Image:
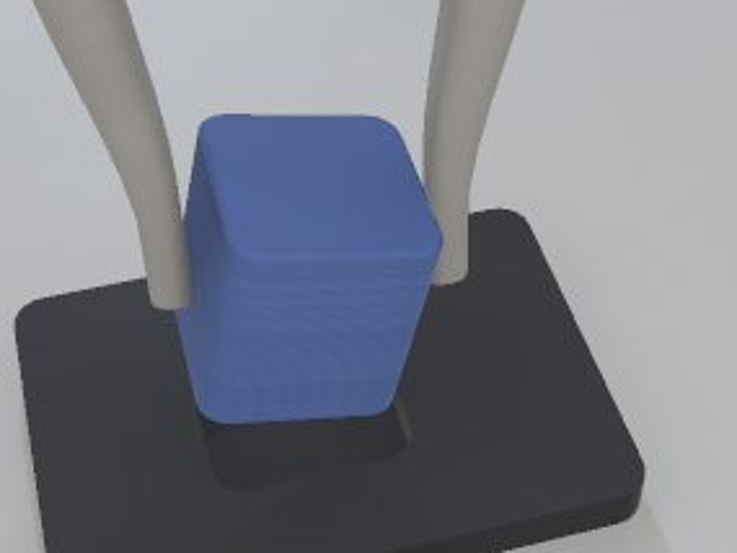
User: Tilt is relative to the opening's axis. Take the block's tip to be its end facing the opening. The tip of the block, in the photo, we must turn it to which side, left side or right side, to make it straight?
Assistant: right

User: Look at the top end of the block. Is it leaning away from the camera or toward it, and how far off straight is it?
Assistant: Away from the camera, 2 degrees

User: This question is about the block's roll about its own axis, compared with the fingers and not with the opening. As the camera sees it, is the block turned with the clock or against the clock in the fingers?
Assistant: against

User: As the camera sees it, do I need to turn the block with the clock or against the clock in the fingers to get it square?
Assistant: with

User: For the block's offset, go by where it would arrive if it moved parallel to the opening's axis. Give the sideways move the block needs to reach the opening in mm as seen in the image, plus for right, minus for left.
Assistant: +2 mm
